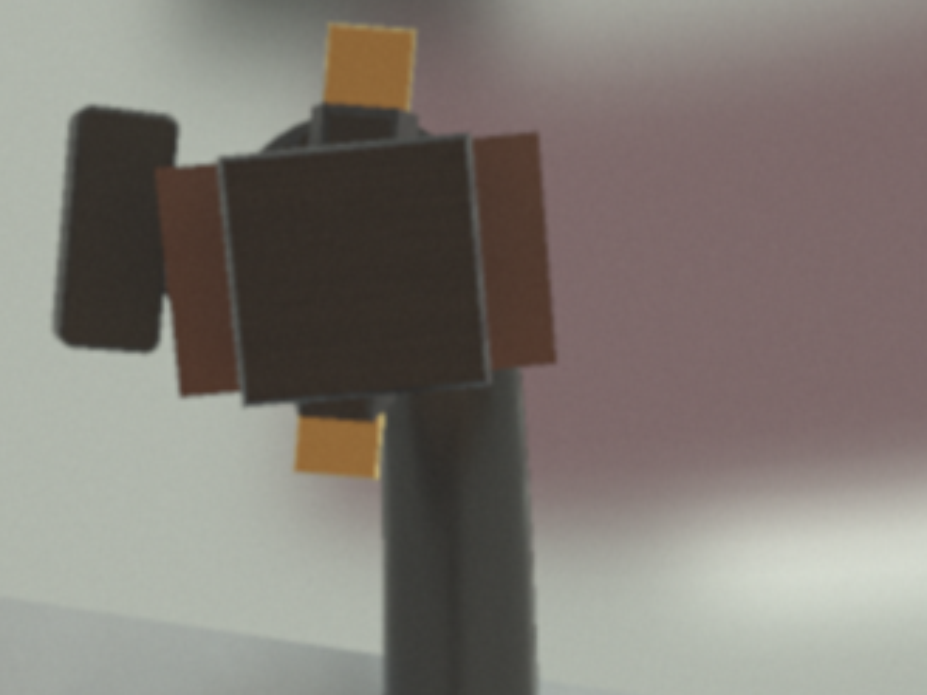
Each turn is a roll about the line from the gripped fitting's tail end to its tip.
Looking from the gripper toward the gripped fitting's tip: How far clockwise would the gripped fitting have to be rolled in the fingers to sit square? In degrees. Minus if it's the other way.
-10

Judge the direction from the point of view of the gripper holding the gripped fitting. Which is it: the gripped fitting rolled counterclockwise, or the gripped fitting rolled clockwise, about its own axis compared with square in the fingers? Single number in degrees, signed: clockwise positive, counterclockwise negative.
10

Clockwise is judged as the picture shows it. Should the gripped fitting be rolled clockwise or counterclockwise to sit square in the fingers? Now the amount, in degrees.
10° clockwise
